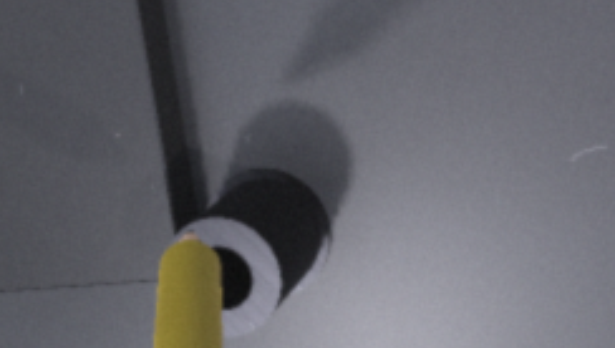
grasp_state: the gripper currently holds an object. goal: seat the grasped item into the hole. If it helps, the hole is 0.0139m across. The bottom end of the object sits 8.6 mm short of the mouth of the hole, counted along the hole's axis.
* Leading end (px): [190, 232]
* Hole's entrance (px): [221, 278]
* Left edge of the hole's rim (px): [189, 274]
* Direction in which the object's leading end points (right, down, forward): [0.02, -0.44, 0.90]
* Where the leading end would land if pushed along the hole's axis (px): [204, 220]
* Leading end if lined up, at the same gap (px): [207, 291]
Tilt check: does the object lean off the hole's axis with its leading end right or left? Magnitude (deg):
Left, 19°
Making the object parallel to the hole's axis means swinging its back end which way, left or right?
Left
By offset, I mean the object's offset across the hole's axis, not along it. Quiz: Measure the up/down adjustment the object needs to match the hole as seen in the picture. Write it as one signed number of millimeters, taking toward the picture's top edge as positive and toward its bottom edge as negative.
-12.0 mm
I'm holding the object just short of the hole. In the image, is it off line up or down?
up
